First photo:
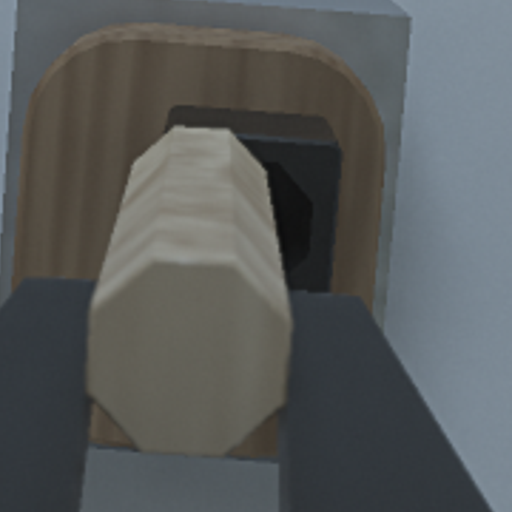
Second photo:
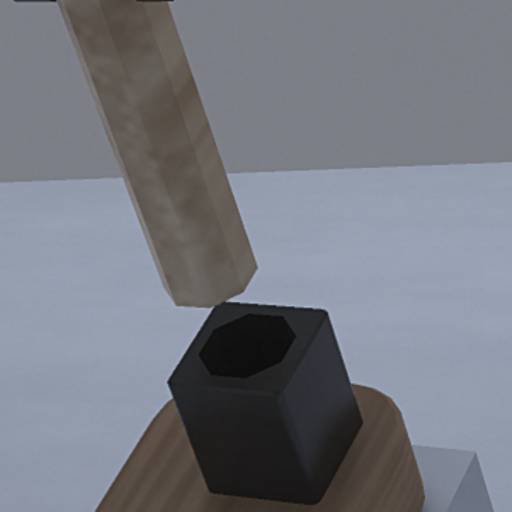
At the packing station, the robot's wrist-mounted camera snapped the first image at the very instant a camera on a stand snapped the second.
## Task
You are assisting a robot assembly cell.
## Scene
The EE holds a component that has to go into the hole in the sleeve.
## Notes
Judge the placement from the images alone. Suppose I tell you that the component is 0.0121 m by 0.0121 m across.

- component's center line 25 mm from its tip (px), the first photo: [194, 244]

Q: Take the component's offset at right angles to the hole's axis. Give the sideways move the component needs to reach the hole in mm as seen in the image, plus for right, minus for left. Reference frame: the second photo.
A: +2 mm

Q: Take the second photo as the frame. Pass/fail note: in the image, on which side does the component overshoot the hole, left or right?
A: Left
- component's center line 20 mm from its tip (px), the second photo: [168, 159]
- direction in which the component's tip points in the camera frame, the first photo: [0.02, -0.09, 1.00]
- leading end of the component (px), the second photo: [211, 279]

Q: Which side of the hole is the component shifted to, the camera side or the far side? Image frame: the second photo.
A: The far side, 6 mm.
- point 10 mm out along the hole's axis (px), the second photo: [227, 288]
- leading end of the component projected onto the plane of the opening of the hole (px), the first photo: [198, 179]
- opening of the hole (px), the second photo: [247, 345]
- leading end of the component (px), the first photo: [197, 192]
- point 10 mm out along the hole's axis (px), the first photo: [248, 244]
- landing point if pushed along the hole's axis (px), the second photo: [226, 323]
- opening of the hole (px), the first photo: [246, 224]

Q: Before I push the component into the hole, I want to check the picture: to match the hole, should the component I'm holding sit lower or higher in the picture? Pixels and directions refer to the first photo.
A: lower
